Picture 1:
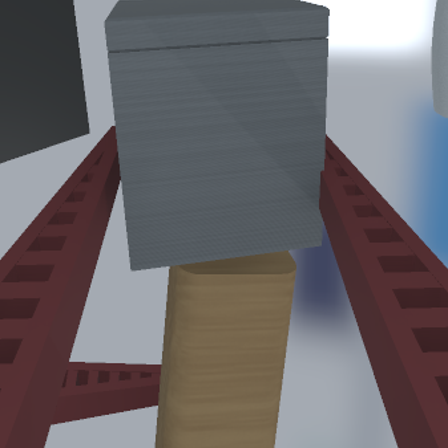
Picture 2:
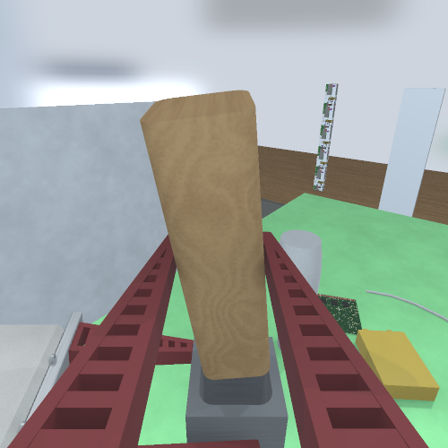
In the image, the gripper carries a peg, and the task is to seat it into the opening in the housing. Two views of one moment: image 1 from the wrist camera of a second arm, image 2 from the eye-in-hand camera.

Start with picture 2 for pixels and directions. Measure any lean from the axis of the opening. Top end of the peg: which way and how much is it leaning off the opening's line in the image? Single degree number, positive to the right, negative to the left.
-6°
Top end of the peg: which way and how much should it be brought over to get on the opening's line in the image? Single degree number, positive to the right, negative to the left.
6°
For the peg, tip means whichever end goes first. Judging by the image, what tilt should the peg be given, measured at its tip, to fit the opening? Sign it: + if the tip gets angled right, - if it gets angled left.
-6°
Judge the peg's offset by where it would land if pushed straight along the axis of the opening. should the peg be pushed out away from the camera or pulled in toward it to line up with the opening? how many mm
pulled in toward the camera, 4 mm
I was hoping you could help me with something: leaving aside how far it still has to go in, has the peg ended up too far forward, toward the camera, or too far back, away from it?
back
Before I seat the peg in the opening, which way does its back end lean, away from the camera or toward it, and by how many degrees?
Toward the camera, by 9 degrees.
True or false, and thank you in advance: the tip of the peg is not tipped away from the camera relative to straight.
False
